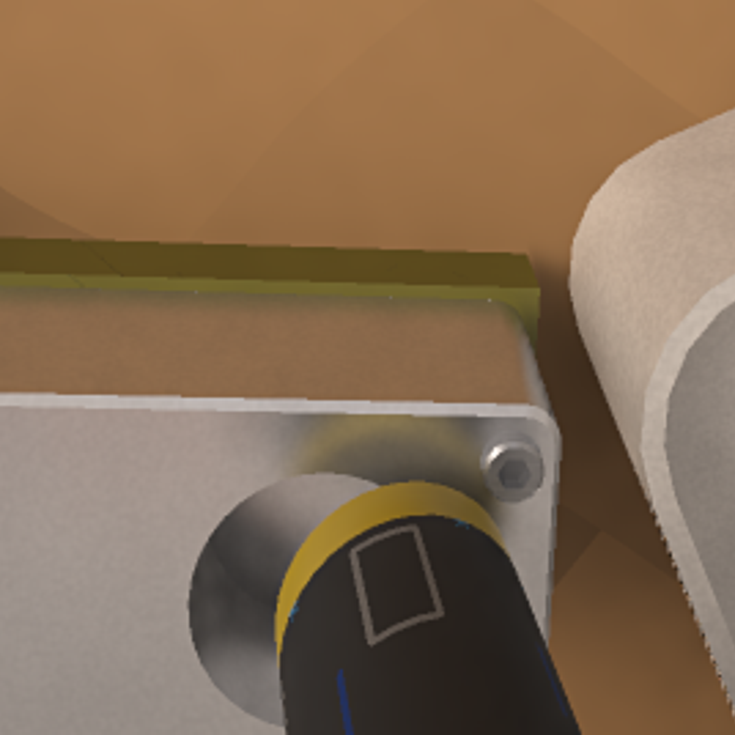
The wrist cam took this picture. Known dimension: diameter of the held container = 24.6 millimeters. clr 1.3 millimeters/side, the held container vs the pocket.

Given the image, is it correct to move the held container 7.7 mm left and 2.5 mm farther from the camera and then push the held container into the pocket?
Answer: Not yet. Tilt the held container's rear end 9 degrees left, pivoting on its leading end. Then make that move, and slide it straight in.
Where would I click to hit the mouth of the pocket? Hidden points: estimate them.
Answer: (318, 601)
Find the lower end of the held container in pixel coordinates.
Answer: (392, 586)
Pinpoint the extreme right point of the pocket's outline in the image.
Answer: (446, 591)
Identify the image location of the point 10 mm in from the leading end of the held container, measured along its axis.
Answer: (414, 676)
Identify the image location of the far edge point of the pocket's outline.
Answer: (322, 729)
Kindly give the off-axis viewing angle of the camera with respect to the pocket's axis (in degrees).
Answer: 41
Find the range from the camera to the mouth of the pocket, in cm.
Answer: 13.7 cm
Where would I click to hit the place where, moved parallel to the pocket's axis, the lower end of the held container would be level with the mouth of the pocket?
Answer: (391, 572)
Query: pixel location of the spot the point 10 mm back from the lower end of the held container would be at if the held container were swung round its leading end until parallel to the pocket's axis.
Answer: (399, 678)
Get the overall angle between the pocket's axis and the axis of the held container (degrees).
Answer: 9
